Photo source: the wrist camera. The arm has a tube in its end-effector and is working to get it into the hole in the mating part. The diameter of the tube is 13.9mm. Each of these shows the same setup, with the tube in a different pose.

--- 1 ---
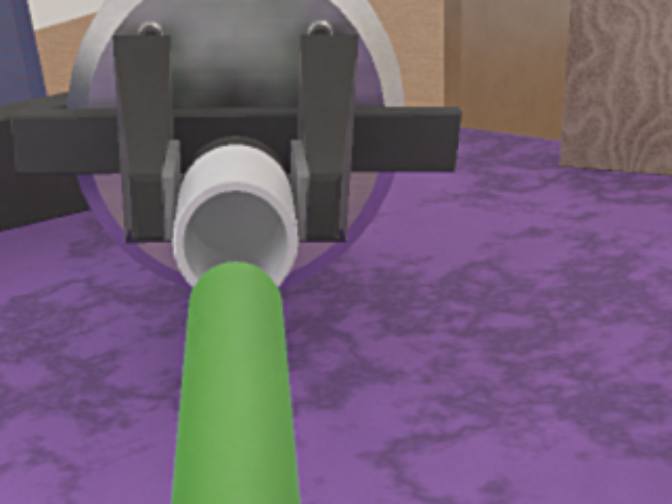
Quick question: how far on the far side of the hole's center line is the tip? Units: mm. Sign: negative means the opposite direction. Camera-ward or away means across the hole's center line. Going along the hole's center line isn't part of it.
0.0
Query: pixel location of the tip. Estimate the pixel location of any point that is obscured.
(235, 307)

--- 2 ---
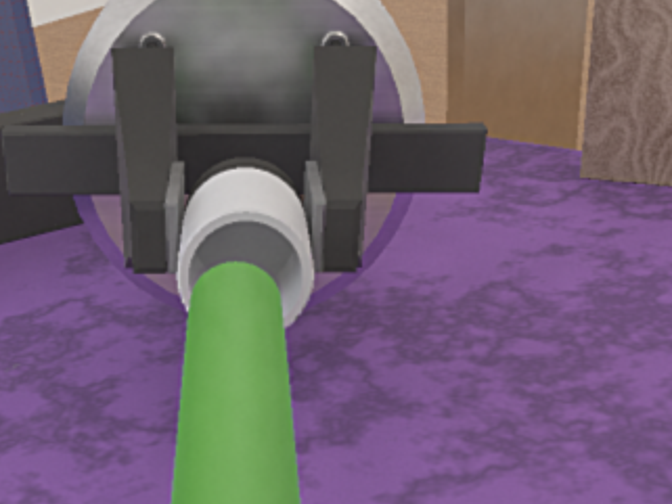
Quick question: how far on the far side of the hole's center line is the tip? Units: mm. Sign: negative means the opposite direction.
0.8
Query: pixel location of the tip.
(235, 307)

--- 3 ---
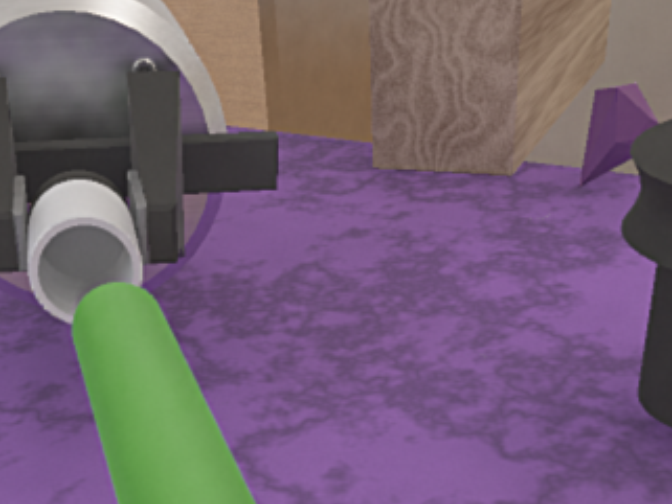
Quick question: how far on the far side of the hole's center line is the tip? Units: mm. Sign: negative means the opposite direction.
-8.2
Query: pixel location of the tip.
(118, 328)

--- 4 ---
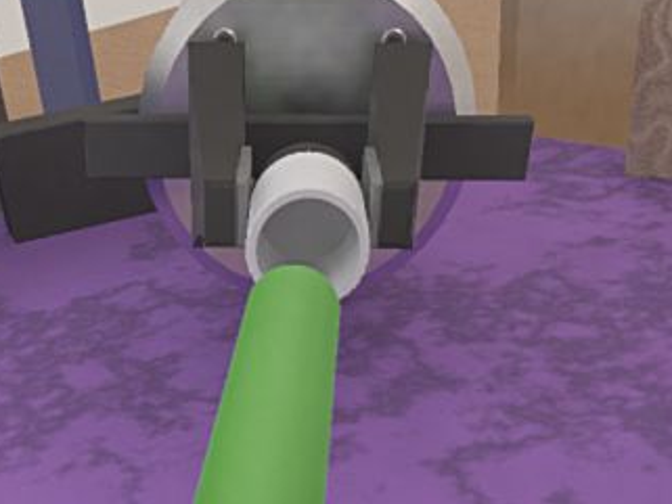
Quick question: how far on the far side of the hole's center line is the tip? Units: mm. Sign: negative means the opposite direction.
-1.0
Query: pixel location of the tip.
(293, 310)

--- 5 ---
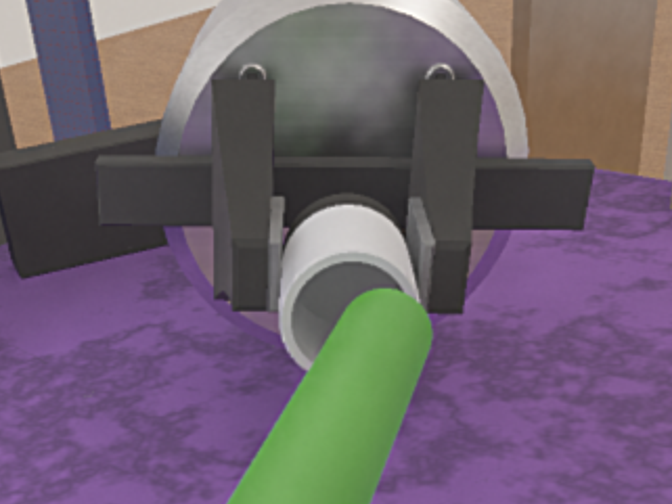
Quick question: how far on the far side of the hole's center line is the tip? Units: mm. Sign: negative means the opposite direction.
1.6
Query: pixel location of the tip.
(385, 334)

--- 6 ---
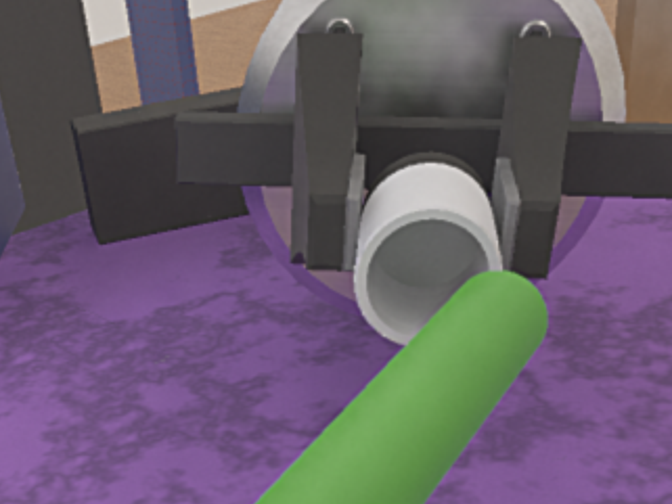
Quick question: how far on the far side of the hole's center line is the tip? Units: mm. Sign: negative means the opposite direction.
5.0
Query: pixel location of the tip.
(498, 318)

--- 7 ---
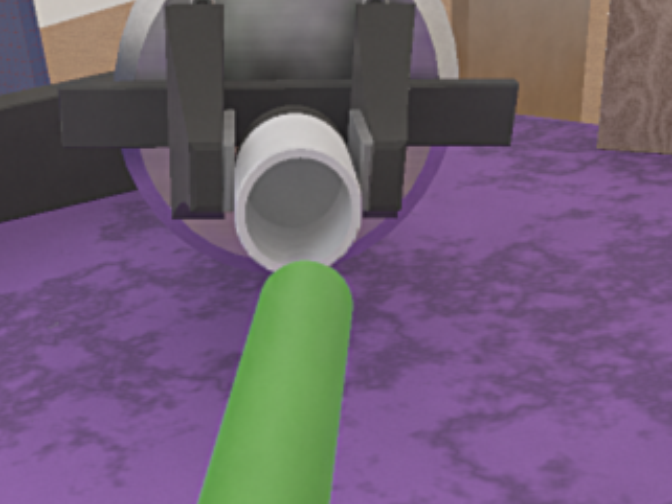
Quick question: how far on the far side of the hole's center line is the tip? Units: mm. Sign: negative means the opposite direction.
5.1
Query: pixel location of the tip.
(305, 306)

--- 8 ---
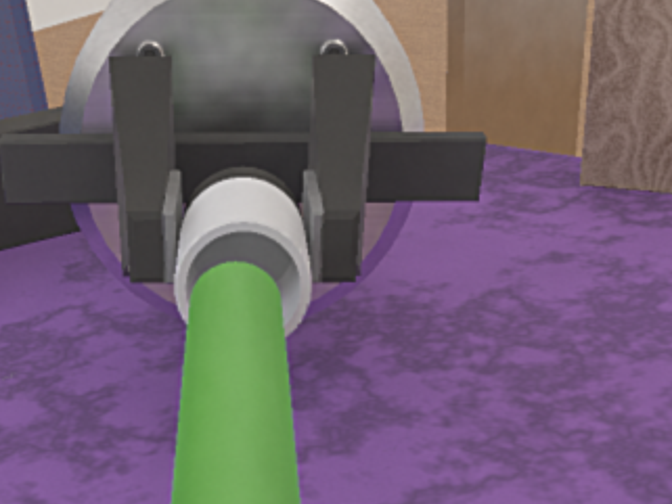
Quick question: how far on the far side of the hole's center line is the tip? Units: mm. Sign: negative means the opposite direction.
0.0
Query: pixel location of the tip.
(235, 307)
